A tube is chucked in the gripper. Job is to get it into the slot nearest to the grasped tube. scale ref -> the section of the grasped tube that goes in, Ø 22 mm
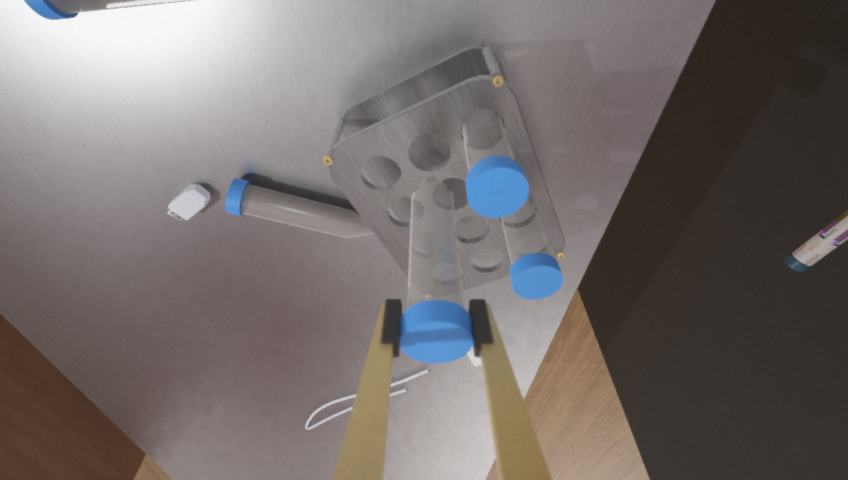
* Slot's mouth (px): (429, 153)
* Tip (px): (431, 178)
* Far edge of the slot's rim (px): (430, 171)
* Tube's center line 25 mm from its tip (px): (432, 205)
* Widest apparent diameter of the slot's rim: 43 px
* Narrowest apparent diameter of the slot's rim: 38 px
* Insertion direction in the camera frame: [0.00, -0.67, 0.75]
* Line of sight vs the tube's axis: 33.1°
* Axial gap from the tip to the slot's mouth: 11.0 mm
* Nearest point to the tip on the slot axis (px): (429, 163)
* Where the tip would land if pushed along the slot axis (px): (431, 168)
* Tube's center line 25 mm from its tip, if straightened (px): (432, 205)

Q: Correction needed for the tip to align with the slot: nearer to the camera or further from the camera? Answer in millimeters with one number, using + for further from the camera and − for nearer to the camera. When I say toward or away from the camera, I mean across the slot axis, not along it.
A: -9.9

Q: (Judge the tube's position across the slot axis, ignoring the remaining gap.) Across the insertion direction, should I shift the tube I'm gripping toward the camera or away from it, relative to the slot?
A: I should shift it toward the camera.

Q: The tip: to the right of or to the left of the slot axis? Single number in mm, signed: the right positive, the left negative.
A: 0.9

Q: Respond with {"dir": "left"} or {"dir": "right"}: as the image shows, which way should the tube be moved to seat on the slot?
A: {"dir": "left"}
